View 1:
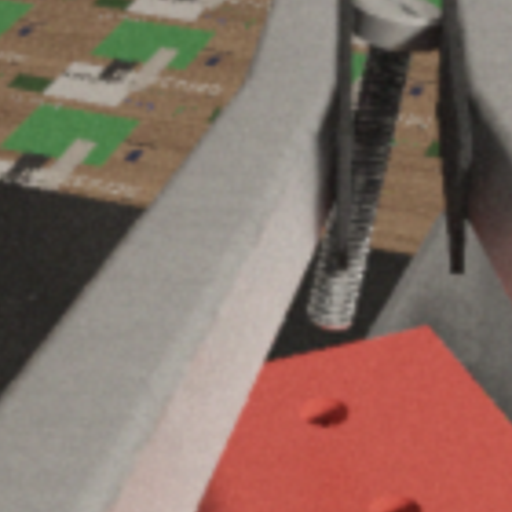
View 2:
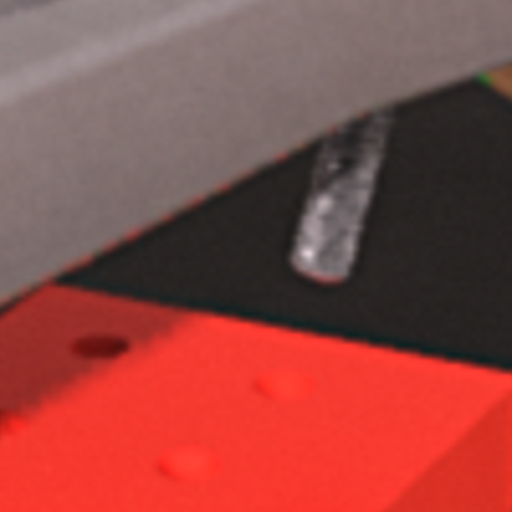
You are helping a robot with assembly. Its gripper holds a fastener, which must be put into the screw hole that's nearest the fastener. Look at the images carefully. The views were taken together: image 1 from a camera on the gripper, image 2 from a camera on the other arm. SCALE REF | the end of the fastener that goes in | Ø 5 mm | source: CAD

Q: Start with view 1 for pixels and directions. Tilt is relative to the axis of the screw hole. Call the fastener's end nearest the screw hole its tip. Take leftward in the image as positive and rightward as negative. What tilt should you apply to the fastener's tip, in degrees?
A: -11°
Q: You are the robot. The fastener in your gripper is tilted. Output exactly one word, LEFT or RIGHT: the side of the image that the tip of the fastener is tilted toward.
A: LEFT
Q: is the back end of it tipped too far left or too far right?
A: right
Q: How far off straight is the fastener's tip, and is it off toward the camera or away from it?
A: 8°, toward the camera
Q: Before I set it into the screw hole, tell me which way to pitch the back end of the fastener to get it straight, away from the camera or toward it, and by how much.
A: Toward the camera by 8°
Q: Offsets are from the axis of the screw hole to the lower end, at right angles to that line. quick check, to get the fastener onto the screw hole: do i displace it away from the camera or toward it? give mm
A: toward the camera, 3.6 mm
